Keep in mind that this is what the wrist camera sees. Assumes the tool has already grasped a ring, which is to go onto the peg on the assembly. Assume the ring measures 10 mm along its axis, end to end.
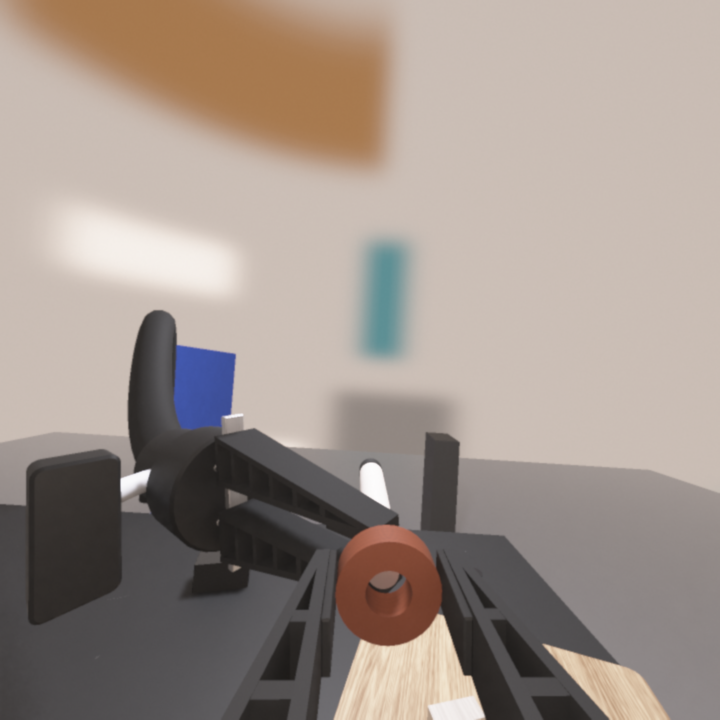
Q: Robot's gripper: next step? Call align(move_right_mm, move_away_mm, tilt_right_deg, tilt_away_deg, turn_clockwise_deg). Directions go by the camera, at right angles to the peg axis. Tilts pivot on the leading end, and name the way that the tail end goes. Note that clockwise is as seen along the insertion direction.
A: align(-1.0, 1.2, 0, 0, 0)

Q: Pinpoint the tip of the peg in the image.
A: (383, 573)

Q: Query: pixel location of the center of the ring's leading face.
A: (385, 572)

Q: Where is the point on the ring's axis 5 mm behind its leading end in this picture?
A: (387, 582)

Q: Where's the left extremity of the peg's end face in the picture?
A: (367, 575)

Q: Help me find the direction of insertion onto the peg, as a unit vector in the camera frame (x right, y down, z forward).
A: [-0.01, -0.03, 1.00]

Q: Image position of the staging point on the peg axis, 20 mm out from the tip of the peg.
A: (389, 622)

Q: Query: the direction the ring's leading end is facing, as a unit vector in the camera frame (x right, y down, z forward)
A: [-0.02, -0.02, 1.00]

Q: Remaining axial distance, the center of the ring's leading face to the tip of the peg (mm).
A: 1.2 mm

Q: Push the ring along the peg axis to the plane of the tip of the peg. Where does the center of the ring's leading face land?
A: (385, 570)
